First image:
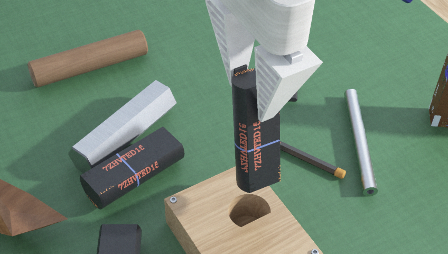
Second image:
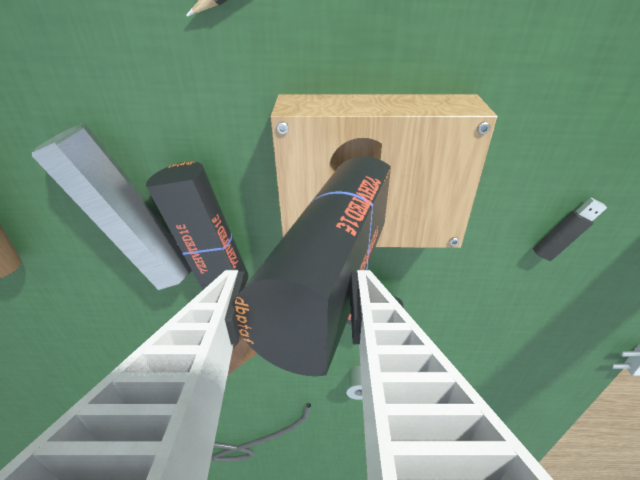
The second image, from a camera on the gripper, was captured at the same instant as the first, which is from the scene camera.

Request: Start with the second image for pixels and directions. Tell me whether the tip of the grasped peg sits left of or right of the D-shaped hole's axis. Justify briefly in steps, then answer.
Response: Tip at [366, 193], D-shaped hole at [361, 168]
Gap along the axis ≈ 35.1 mm
Pushed straight in, it lands at [361, 158]
Its miss has a component of 1.9 px right
Scale that way ≈ 1.93 px/mm
Offset = 1.9 / 1.93 = 1.0 mm
Answer: Right

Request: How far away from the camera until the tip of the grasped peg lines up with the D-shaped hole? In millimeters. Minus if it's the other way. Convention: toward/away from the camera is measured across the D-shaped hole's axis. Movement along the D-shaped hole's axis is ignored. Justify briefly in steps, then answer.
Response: The second image: tip at [366, 193], D-shaped hole at [361, 168]
The first image: tip at [258, 181], D-shaped hole at [249, 211]
Let g be the gap along the axis, d the offset away from the second image's camera, and s the offset to the right in the second image
s ≈ 1.0 mm
In the second image it looks 10.9 mm out along the axis: 0.46 g + 0.89 d = 10.9
In the first image it looks 23.3 mm out along the axis: 0.58 g - 0.58 d - 0.57 s = 23.3
Solving: g = 35.2 mm, d = -5.9 mm
Answer: 5.9

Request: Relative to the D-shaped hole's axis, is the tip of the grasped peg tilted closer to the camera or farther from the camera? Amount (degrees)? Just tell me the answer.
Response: Farther, 8°

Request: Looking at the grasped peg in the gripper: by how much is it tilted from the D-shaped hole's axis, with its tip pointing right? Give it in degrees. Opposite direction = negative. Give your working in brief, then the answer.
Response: Tip at [366, 193]
50 mm back along its center line: [333, 254]
If it were straight, that would be at [375, 269]
The difference has a component of 39.6 px left
At about 2.94 px/mm, that's 39.6 / 2.94 = 13.5 mm
Its rear end leans asin(13.5 / 50) = 16° that way, so its tip points right
Answer: 16

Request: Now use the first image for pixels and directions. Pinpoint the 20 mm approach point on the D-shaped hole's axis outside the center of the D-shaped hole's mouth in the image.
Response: [250, 196]

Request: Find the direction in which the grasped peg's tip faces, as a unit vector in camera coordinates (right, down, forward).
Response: [0.05, 0.86, 0.51]

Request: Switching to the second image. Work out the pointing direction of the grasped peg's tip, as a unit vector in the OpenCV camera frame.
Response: [0.30, -0.53, 0.79]

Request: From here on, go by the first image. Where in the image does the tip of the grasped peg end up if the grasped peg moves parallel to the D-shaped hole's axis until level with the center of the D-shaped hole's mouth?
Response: [255, 207]
